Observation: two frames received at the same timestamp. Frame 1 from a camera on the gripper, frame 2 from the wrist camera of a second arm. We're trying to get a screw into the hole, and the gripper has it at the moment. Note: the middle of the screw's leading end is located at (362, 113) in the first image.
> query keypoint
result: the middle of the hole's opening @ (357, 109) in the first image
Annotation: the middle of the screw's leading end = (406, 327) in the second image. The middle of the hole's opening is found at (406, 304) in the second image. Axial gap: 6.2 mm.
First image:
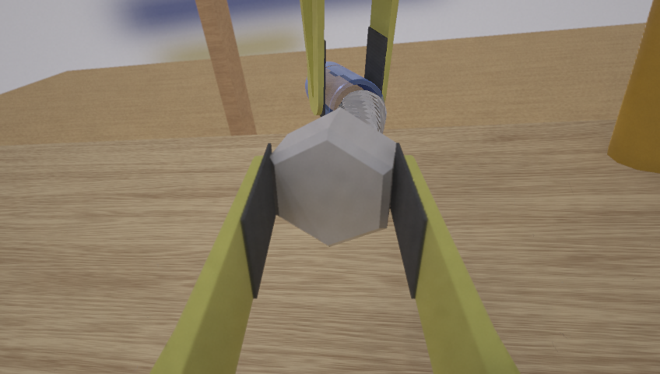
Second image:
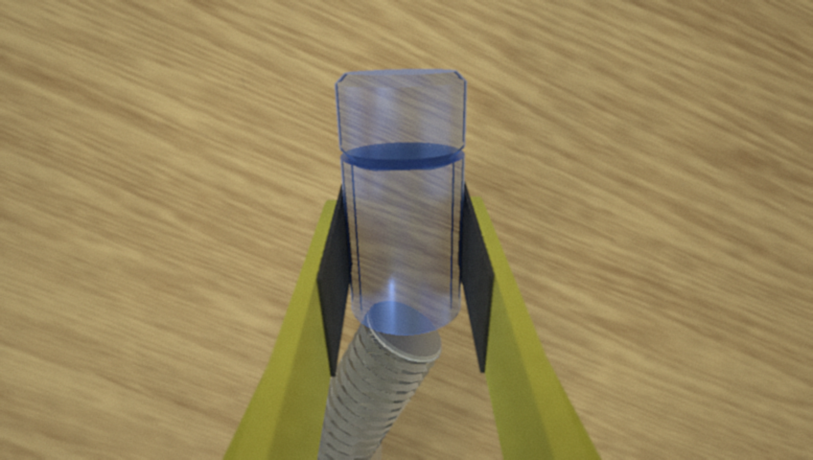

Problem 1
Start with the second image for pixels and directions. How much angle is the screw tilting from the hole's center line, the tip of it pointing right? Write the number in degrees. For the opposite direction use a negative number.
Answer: +28
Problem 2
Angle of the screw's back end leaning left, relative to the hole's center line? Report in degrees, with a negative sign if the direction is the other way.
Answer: +28
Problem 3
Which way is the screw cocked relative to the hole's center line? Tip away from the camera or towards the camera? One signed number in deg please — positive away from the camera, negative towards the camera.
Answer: -3
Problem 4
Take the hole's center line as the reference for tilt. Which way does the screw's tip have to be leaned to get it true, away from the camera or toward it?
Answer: Away
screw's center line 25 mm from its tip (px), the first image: (352, 137)
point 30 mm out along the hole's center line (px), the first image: (385, 131)
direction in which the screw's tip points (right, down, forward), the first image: [0.21, -0.50, 0.84]
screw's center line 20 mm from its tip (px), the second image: (371, 385)
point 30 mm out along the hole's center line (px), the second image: (408, 407)
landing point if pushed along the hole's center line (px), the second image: (406, 304)
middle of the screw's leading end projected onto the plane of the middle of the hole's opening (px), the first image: (357, 109)
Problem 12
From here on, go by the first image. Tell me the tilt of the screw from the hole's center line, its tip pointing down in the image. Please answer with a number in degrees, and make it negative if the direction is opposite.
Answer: -3
